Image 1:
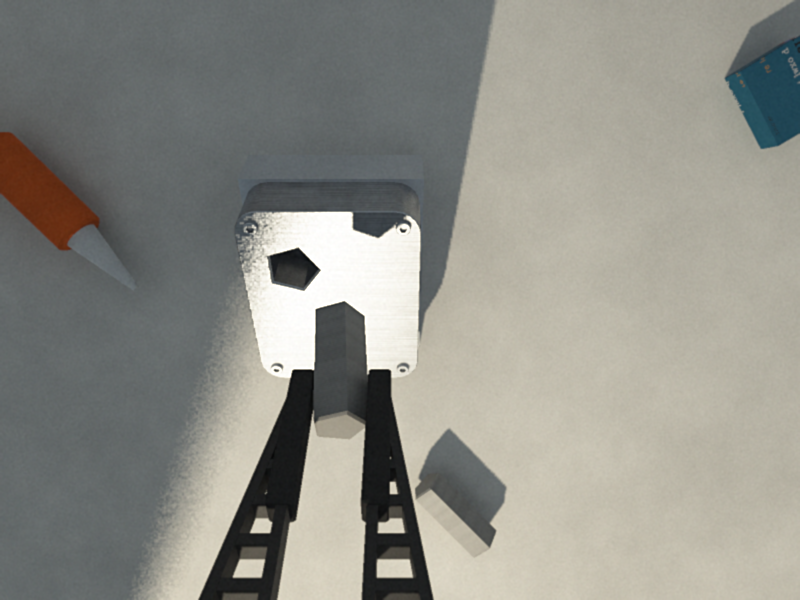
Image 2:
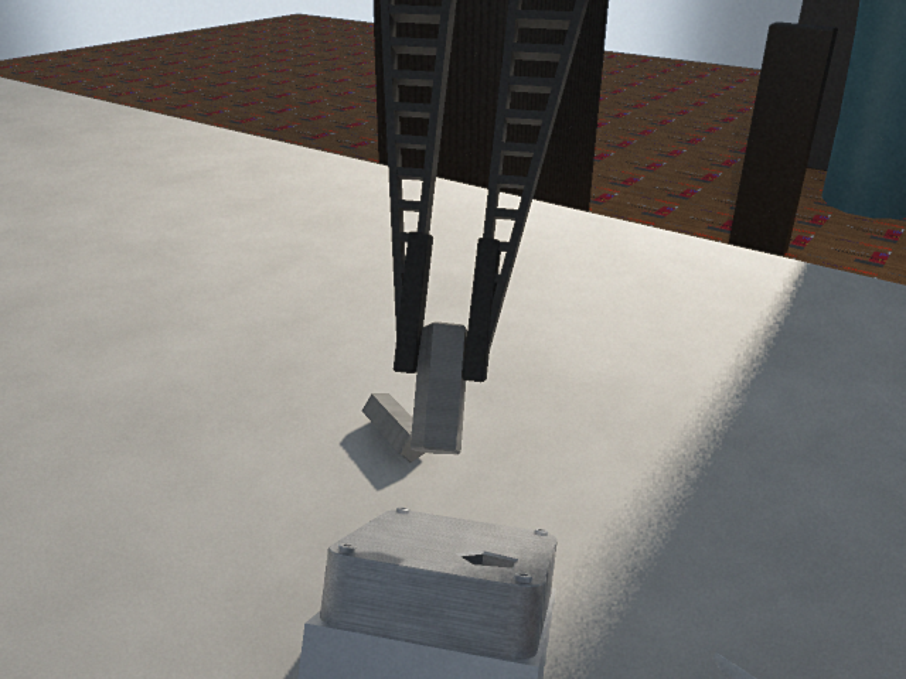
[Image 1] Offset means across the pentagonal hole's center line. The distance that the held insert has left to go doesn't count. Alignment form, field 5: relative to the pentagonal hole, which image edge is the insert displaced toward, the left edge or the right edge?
Right edge

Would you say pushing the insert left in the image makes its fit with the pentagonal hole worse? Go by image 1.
No

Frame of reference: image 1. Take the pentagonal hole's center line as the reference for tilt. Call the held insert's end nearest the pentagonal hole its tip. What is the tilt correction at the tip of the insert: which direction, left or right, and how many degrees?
Right, 7°

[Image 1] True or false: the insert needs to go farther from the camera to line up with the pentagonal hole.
True

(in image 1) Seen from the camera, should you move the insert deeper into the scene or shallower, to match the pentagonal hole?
Deeper

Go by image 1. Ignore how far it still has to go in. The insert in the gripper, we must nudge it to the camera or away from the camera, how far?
Away from the camera, 8.0 mm.

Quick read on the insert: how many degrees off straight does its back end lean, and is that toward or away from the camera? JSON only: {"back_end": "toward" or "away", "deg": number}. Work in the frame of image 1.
{"back_end": "away", "deg": 10}

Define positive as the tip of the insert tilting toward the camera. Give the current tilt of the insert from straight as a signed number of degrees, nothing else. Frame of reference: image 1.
10

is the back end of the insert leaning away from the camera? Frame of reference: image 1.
yes
